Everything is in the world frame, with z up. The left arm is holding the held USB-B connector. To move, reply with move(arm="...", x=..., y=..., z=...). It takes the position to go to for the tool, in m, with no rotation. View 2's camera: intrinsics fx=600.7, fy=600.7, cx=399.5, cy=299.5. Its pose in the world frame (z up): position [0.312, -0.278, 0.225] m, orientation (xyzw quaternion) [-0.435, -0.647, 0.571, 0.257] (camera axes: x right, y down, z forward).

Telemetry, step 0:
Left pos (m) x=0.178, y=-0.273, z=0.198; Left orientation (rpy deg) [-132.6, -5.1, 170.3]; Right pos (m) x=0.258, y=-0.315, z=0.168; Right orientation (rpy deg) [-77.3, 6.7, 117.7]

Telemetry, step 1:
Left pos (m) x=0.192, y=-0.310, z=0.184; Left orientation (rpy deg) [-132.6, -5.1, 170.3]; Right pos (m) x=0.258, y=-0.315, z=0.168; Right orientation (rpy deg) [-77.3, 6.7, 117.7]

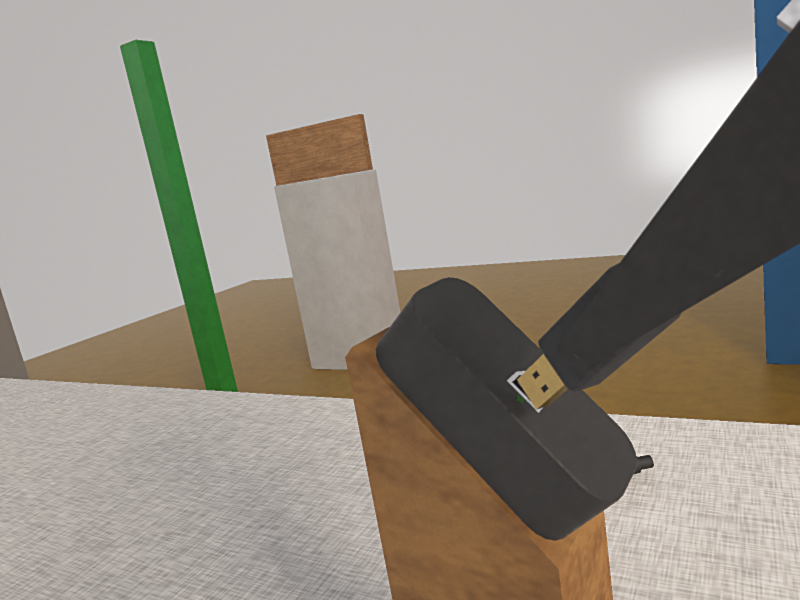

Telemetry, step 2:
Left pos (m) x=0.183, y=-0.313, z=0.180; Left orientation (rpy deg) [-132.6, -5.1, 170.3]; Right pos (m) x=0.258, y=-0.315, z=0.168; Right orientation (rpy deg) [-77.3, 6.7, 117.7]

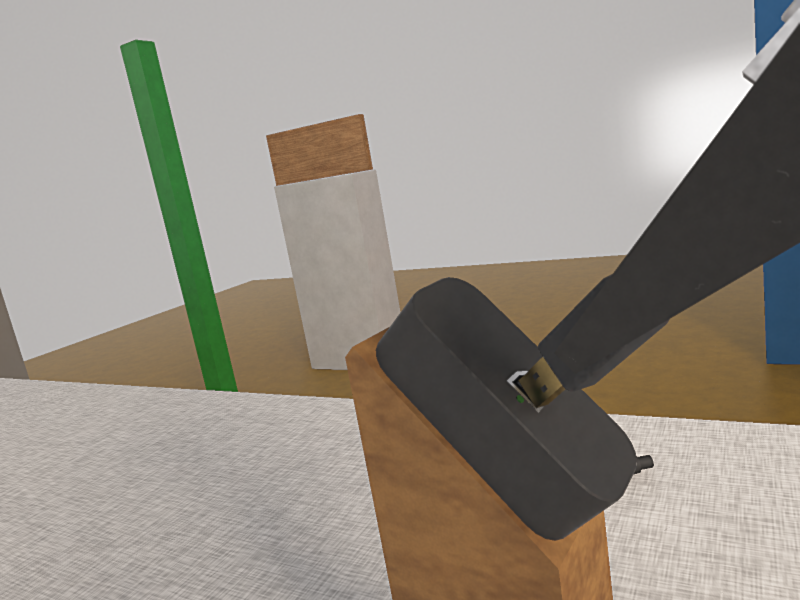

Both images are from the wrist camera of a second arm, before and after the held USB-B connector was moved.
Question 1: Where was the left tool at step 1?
x=0.192, y=-0.310, z=0.184
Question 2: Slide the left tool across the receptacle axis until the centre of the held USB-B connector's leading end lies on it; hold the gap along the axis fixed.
move(arm="left", x=0.183, y=-0.314, z=0.181)
